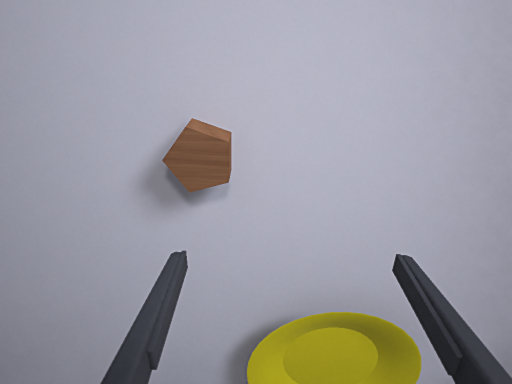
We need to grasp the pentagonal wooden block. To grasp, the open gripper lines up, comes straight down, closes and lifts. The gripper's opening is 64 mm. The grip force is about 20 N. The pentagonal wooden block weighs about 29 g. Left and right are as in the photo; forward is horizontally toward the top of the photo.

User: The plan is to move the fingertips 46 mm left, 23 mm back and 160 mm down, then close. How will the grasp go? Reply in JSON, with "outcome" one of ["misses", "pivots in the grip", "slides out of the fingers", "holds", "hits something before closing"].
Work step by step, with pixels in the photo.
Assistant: Open fingertips: (172, 152) and (254, 153)
Their height above the table: 16 mm
Way in: a finger hits the pentagonal wooden block at (169, 160).
Answer: {"outcome": "hits something before closing"}

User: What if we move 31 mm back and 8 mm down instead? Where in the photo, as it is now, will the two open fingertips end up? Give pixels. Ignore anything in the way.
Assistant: (199, 311) and (370, 314)

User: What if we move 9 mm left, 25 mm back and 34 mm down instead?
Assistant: (186, 255) and (333, 257)

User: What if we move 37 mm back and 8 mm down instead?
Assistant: (200, 321) and (367, 324)
